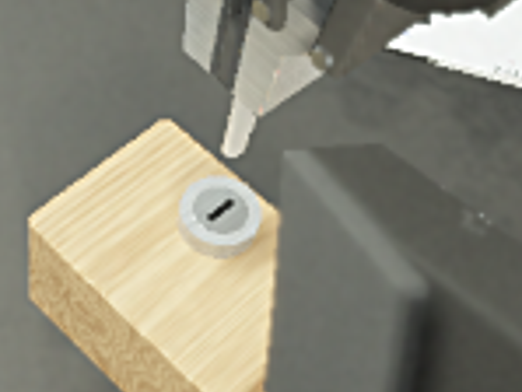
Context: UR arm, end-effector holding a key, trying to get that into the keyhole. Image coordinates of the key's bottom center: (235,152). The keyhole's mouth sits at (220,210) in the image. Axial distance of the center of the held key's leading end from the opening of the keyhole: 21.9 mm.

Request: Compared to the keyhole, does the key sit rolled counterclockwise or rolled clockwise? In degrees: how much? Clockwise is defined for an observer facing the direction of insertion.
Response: Hard to tell from this view: probably between 10 degrees clockwise and 20 degrees counterclockwise. A closer look or another angle would help.
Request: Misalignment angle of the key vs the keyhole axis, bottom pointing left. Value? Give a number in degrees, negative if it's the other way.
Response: 0
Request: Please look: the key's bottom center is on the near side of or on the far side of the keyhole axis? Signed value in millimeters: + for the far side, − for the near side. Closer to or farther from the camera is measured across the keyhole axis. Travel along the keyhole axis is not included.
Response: +2.3
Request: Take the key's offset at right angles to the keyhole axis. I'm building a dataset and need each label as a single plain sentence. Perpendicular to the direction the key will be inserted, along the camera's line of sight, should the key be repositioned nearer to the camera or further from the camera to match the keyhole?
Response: It should be repositioned nearer to the camera.
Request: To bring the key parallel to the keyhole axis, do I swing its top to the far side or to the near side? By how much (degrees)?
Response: 0 degrees
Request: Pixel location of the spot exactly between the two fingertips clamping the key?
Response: (259,56)
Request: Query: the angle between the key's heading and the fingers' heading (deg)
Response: 0 degrees
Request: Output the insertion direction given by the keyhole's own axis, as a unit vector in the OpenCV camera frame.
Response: [0.00, 0.58, 0.81]
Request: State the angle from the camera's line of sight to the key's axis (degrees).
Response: 37 degrees
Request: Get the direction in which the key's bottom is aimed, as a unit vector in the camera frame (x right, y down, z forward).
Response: [0.00, 0.58, 0.81]
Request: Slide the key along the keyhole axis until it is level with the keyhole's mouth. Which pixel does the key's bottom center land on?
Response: (222,203)
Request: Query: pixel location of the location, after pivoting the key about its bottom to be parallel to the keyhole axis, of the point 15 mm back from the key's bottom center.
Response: (245,114)
